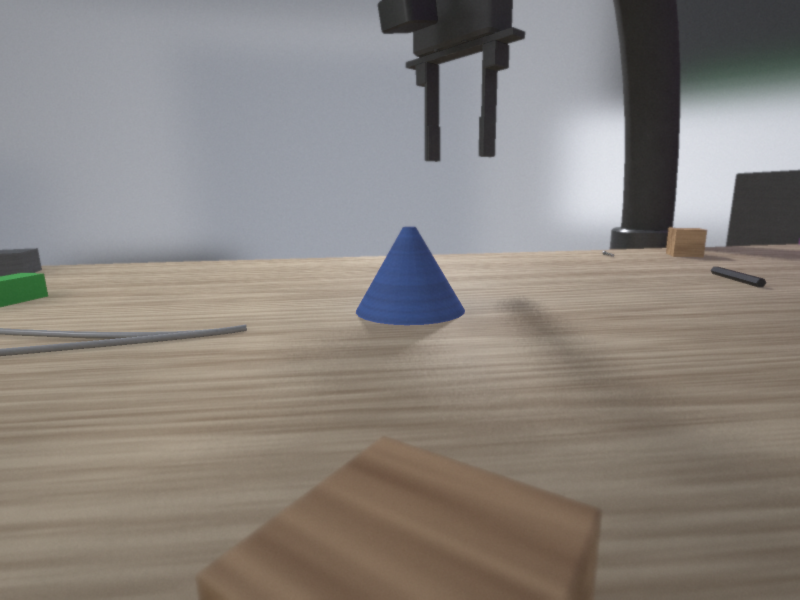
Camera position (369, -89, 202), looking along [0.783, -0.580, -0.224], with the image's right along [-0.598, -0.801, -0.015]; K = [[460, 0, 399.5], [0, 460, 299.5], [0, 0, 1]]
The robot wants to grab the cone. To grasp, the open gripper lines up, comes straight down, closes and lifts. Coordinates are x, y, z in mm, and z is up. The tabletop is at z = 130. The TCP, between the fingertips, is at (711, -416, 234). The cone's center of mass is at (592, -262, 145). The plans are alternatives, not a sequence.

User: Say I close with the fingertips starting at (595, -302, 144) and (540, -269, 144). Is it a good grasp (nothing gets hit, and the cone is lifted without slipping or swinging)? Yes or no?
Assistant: No

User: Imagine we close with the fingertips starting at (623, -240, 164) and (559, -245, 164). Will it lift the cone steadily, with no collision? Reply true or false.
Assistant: false

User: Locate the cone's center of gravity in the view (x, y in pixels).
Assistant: (410, 287)

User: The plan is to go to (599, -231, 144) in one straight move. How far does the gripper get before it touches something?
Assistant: About 172 mm

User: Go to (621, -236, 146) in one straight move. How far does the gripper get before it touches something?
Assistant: About 172 mm
